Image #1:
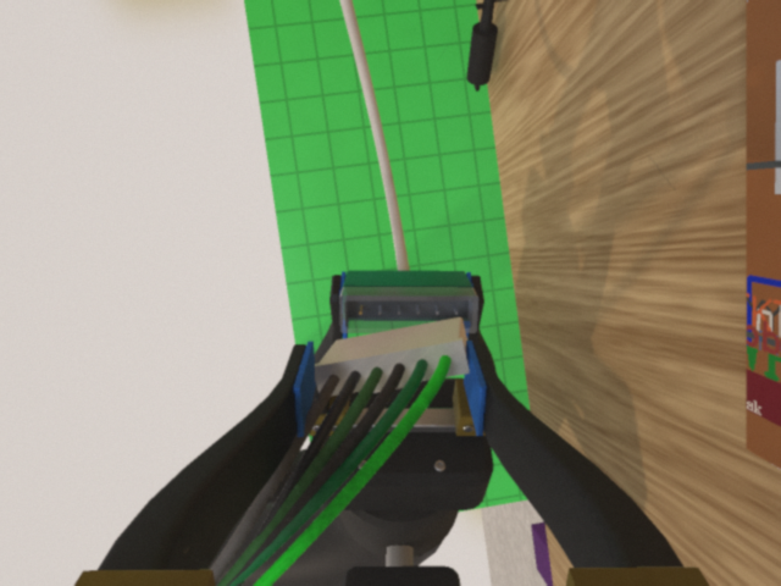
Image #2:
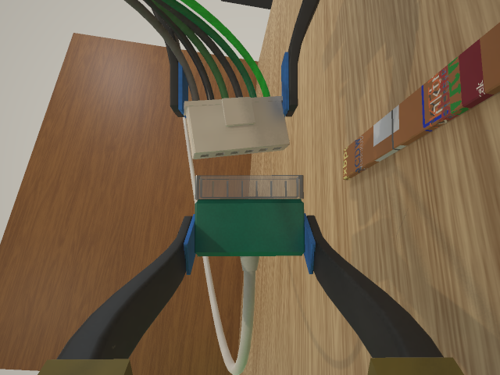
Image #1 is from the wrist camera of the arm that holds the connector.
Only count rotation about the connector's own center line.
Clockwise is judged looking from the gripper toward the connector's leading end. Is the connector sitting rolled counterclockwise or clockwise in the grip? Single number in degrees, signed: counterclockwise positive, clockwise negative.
13.9

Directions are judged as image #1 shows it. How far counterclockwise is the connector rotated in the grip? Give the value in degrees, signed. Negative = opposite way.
13.9

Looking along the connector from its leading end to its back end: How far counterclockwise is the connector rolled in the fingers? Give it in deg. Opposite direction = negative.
-13.9

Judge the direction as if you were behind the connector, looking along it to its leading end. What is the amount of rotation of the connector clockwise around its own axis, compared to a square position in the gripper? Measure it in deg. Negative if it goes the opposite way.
-13.9
